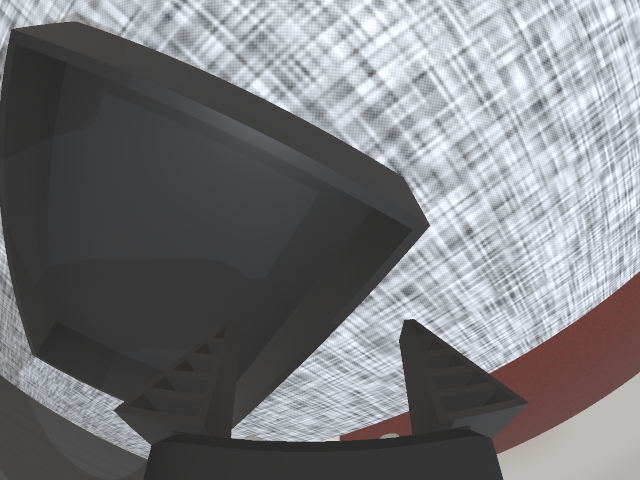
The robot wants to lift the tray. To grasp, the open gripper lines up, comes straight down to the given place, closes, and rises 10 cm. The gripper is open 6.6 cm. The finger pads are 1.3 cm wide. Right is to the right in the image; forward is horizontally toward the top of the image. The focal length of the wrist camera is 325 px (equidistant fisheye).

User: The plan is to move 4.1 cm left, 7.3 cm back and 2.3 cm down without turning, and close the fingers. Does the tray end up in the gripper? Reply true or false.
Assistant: true
